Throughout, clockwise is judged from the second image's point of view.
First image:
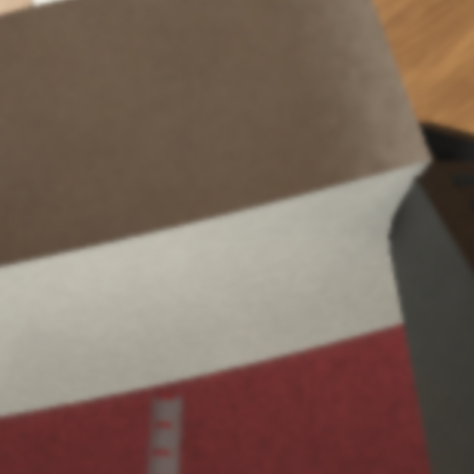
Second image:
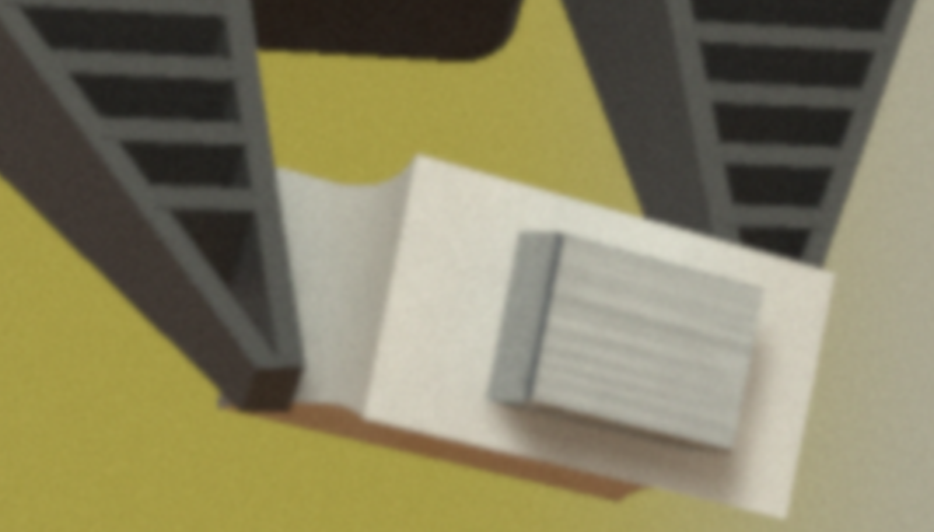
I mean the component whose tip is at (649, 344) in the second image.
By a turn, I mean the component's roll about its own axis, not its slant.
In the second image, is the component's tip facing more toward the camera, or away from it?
toward
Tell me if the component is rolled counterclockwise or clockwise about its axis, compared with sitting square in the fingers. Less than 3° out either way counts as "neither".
clockwise
